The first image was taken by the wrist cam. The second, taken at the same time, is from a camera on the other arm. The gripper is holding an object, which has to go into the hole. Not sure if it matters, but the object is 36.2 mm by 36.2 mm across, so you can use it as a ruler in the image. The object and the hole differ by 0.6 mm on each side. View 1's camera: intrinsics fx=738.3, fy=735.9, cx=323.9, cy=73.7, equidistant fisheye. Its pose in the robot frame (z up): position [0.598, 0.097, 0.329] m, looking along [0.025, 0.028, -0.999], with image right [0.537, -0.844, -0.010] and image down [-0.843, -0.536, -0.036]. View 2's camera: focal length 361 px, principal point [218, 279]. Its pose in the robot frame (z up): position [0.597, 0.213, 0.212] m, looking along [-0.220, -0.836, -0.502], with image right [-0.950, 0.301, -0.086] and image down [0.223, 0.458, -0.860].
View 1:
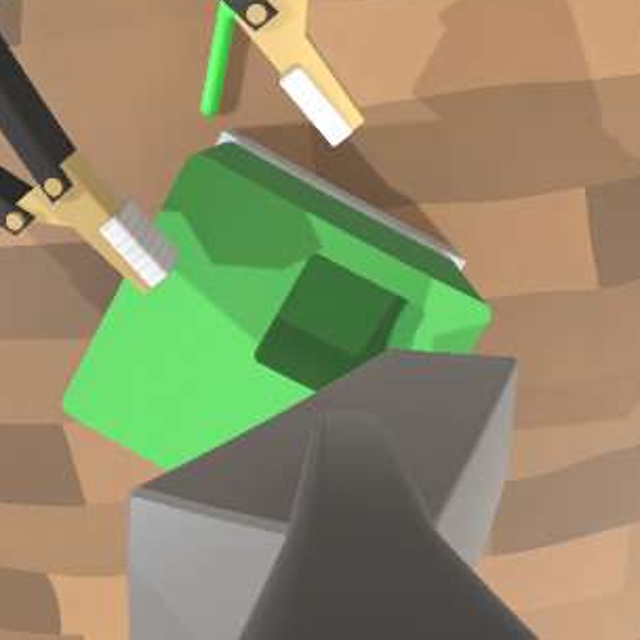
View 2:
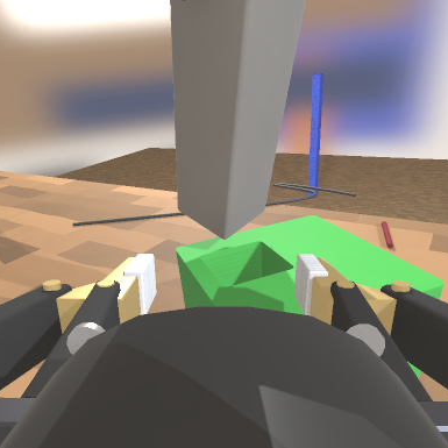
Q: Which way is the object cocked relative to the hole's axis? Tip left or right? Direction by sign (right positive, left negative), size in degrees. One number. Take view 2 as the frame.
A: -8

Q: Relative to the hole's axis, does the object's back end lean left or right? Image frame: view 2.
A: Right

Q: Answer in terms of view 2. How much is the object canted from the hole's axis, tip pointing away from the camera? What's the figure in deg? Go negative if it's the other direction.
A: +20

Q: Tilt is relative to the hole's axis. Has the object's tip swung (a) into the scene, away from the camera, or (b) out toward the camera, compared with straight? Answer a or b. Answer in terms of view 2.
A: a

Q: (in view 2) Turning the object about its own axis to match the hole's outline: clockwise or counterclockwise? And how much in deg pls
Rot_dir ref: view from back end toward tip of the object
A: 27 deg clockwise

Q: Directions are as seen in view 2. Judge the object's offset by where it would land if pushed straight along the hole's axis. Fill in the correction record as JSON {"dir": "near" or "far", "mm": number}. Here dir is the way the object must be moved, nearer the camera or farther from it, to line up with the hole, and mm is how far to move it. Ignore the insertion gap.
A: {"dir": "near", "mm": 32.9}

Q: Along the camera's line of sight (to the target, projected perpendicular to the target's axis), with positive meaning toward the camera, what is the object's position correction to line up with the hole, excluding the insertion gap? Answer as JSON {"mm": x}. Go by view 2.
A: {"mm": 32.9}

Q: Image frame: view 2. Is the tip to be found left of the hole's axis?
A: Yes

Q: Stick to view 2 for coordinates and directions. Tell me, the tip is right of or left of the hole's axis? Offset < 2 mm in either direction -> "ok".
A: Left

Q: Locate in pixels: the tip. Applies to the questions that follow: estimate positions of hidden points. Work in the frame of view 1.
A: [446, 415]

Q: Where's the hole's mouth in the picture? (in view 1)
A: [339, 336]

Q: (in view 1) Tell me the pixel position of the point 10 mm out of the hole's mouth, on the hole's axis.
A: [339, 347]

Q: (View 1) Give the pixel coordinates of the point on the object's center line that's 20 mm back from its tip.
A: [432, 434]

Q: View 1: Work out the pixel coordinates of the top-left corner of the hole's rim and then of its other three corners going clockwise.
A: [313, 250], [428, 310], [364, 415], [250, 358]

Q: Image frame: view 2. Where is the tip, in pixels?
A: [221, 210]

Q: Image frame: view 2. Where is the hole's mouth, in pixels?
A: [244, 261]

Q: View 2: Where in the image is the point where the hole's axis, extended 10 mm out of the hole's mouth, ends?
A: [243, 243]

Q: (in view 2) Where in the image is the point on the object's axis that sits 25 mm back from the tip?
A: [224, 172]

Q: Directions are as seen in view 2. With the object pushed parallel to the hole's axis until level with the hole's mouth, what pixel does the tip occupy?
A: [223, 237]

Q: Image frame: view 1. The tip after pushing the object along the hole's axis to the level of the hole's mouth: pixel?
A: [438, 393]

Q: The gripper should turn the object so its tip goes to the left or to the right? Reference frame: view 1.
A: So the tip goes to the left.

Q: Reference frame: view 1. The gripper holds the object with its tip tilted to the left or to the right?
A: The tip is tilted to the right.
